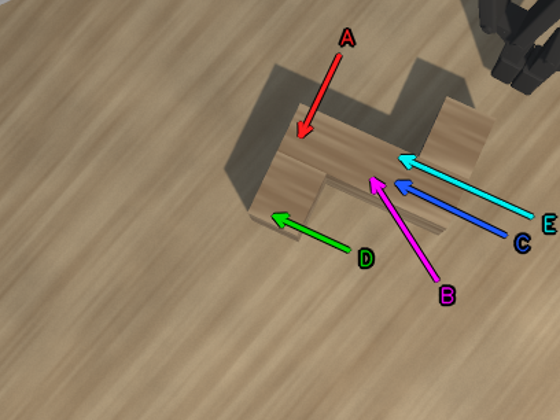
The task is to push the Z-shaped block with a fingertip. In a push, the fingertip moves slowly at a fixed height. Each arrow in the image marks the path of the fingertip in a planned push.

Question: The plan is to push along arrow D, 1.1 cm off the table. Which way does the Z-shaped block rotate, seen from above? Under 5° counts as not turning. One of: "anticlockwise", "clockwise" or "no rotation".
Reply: clockwise

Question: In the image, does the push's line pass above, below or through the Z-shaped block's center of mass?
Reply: Below it

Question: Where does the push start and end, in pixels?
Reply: From (348, 250) to (274, 216)
